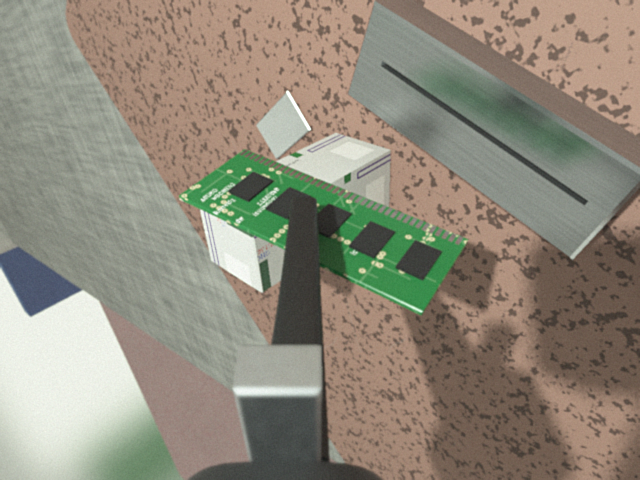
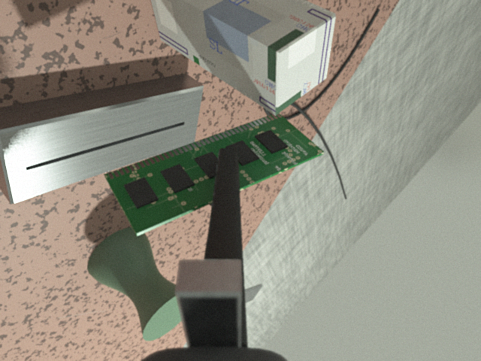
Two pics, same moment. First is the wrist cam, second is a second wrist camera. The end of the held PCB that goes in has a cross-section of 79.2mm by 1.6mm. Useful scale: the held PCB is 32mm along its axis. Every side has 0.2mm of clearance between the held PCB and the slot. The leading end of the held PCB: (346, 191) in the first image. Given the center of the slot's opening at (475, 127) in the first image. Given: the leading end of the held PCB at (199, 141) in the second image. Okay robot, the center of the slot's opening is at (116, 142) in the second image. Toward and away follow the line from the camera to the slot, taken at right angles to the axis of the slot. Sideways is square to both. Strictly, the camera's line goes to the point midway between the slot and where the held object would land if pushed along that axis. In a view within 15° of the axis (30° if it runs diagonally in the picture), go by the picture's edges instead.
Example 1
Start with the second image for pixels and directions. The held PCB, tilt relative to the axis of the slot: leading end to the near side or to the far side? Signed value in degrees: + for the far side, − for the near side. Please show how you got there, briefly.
If it were straight, the held PCB would be seen about 54° from end-on
It's seen about 46° from end-on
Its tail end leans 54 - 46 = 8° to the near side, so its leading end points to the far side
=> 8
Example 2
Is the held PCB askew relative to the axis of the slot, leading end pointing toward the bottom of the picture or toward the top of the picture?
Up
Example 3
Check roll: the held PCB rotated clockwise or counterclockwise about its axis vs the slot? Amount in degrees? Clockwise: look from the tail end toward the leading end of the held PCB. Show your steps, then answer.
Across its leading end, its midline runs from (108, 173) to (274, 114)
Matched to the slot, that would run from (106, 157) to (271, 128)
So it's rolled about 12° counterclockwise
=> 12° counterclockwise
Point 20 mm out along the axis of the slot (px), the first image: (439, 148)
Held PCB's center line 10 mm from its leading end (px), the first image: (329, 208)
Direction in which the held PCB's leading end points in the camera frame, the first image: [0.54, -0.56, 0.63]
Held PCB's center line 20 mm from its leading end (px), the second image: (224, 170)
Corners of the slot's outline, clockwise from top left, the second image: (29, 166), (182, 122), (182, 125), (29, 169)
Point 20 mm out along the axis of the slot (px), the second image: (141, 166)
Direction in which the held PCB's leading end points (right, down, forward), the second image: [-0.54, -0.61, 0.58]
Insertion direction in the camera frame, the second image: [-0.69, -0.56, 0.46]
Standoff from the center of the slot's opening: 38.2 mm
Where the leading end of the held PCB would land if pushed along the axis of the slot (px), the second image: (146, 98)
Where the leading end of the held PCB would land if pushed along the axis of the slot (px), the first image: (417, 149)
